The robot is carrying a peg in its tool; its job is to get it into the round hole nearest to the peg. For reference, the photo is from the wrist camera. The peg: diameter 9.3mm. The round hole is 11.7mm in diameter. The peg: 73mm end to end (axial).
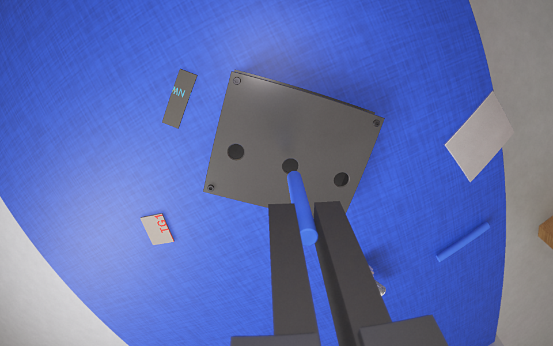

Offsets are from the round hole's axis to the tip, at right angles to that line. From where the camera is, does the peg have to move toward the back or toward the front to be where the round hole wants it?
back
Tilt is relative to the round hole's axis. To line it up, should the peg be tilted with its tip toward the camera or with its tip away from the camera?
Tilt it 2° with its tip toward the camera.
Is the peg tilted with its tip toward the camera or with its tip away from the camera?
It's tilted 2° with its tip away from the camera.
